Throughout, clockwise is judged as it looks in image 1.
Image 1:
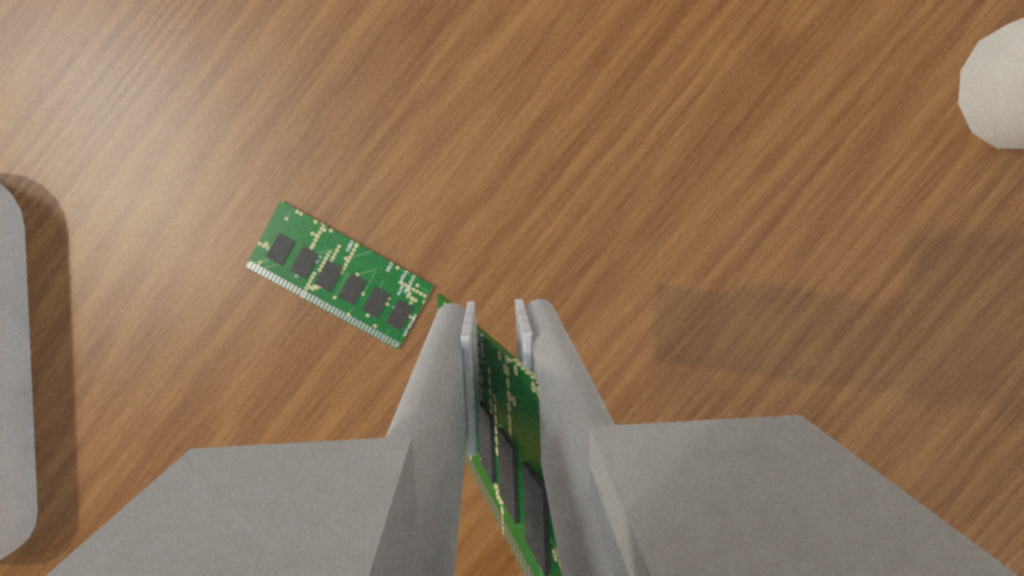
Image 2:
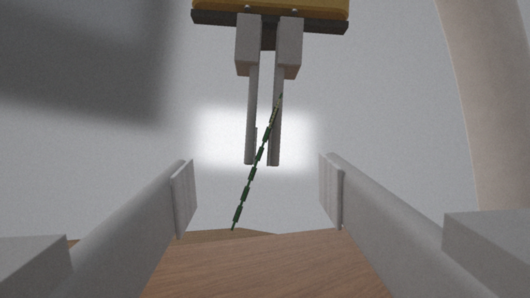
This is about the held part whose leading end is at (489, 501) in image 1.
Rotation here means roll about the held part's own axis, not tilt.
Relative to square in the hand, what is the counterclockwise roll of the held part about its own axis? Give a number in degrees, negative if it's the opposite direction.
+16

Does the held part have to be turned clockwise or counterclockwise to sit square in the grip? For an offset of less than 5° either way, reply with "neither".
clockwise
